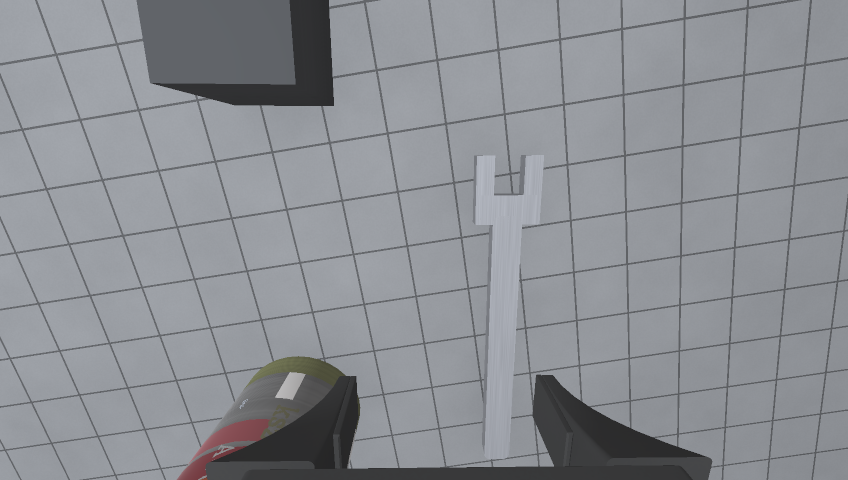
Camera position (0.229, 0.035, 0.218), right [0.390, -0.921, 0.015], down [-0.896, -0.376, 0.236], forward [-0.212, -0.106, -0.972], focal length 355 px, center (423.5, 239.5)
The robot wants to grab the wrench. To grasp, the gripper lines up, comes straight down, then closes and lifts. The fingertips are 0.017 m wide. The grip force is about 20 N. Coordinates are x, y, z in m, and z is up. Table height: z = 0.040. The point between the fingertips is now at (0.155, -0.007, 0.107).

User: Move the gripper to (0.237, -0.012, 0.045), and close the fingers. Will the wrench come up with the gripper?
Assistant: Yes.

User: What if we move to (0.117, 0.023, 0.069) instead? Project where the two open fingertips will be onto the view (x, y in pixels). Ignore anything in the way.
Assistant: (282, 386) and (416, 386)

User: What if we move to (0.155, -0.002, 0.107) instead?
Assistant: (343, 391) and (520, 390)

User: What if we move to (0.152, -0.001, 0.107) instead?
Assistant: (339, 395) and (516, 394)

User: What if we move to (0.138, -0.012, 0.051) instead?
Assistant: (371, 354) and (493, 354)

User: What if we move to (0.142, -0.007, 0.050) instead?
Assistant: (367, 343) and (489, 342)

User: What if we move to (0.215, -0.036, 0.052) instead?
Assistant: (476, 239) and (607, 239)

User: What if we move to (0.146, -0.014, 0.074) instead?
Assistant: (376, 370) and (516, 369)
